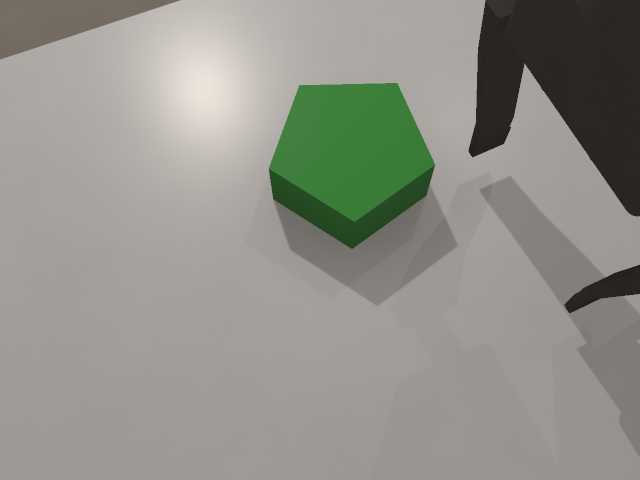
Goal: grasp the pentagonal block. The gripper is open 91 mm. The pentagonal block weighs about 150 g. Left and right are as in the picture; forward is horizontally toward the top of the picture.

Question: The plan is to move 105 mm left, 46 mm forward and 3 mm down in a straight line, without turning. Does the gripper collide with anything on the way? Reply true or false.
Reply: true
